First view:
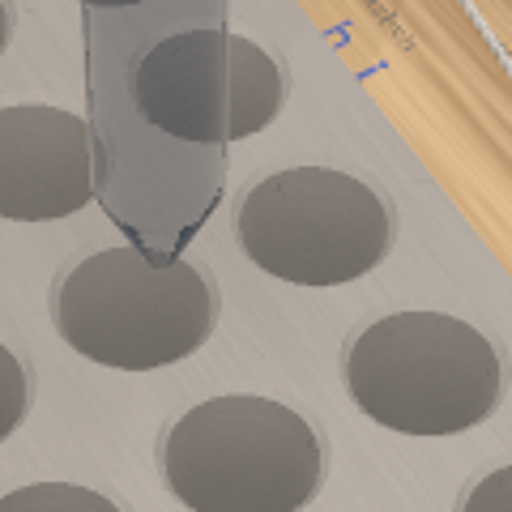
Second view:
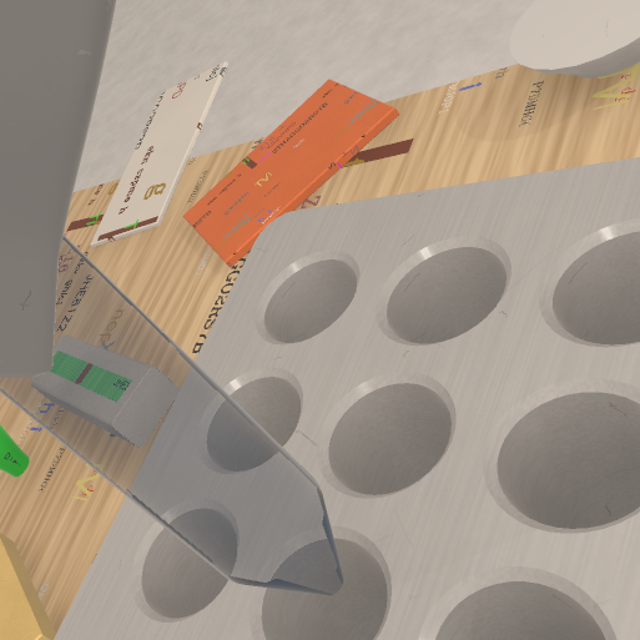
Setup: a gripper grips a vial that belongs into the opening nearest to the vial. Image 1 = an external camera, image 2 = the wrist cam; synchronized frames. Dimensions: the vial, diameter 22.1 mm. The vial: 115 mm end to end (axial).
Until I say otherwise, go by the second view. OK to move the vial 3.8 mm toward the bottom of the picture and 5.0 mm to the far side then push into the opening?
Yes. It's already straight, so go ahead.
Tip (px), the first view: (160, 255)
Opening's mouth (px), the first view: (134, 300)
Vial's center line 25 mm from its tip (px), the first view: (158, 156)
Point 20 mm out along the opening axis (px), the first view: (135, 225)
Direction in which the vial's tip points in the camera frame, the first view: [-0.03, 0.49, 0.87]
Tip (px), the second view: (329, 581)
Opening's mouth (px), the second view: (316, 598)
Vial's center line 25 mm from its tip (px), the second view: (246, 506)
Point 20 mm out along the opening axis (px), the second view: (253, 546)
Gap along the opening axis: 6.1 mm
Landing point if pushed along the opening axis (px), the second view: (347, 596)
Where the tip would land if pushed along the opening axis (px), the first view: (160, 278)

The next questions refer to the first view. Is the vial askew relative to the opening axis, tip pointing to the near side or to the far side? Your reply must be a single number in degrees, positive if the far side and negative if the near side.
-1
